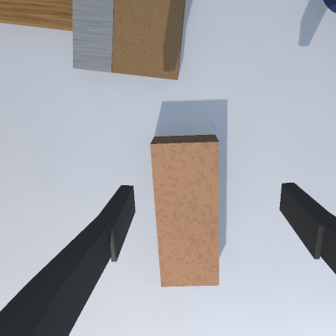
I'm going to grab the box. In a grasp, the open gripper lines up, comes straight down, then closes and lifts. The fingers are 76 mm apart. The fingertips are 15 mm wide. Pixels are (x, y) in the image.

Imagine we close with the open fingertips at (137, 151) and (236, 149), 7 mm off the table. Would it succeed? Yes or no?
Yes
